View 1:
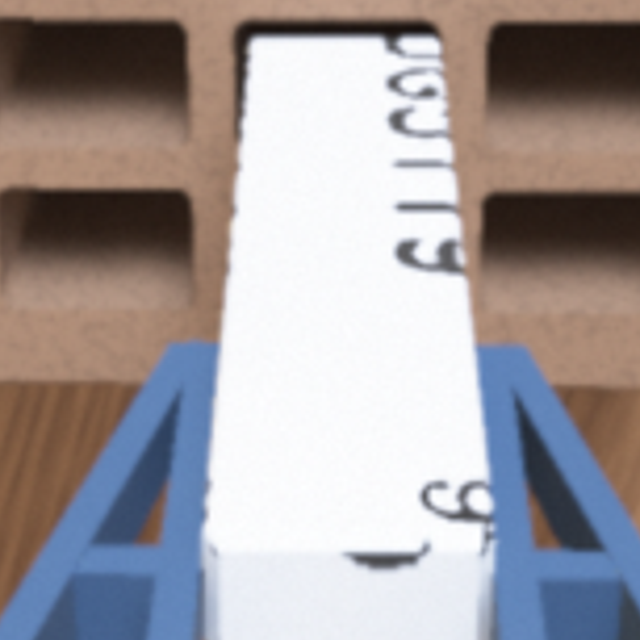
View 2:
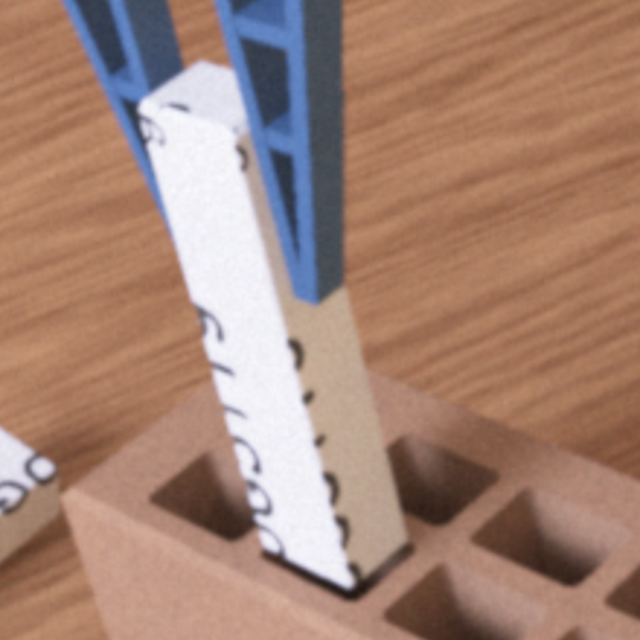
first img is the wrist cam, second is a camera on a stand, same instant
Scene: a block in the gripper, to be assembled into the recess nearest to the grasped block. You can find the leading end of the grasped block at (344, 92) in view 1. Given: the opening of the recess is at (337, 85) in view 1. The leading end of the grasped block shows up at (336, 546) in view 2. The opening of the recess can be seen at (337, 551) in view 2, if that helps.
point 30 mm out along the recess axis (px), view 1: (334, 248)
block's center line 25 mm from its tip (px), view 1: (345, 225)
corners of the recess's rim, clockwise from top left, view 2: (254, 555), (321, 500), (421, 547), (354, 606)
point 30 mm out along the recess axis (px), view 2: (292, 378)
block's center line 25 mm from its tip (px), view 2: (298, 403)
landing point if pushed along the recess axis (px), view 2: (336, 547)
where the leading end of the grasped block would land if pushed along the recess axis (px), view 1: (344, 91)
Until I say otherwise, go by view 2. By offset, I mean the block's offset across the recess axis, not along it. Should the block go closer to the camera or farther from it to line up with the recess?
Closer
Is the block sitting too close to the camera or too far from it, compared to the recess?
Too far
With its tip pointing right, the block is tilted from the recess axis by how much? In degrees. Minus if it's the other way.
0
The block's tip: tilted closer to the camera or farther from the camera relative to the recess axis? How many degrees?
0°
